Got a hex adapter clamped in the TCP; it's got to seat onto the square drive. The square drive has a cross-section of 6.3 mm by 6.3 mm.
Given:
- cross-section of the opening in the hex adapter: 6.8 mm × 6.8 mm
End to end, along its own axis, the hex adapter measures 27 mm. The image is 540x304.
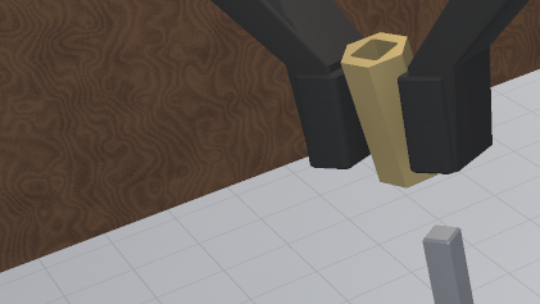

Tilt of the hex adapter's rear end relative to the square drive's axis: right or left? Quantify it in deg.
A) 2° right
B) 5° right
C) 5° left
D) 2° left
C
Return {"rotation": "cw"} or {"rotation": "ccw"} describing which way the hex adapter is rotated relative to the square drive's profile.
{"rotation": "cw"}
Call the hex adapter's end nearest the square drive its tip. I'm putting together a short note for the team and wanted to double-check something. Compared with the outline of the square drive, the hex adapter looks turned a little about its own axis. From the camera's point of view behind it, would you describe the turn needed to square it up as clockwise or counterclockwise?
Counterclockwise
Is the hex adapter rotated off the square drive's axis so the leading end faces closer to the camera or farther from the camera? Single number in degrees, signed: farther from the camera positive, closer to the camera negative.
+4
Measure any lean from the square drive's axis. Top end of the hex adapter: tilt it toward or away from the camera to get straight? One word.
away
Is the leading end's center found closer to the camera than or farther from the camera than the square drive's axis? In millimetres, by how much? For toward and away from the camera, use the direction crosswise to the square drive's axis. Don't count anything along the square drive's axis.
Closer, 6.8 mm
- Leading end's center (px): (411, 169)
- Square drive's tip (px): (441, 232)
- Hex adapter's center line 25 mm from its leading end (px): (377, 60)
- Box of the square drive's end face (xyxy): [424, 224, 457, 240]
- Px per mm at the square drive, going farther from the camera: 2.4
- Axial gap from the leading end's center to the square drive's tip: 19.5 mm
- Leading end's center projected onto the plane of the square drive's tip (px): (427, 252)
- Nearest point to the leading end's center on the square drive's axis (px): (426, 151)
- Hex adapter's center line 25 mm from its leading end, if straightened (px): (389, 54)
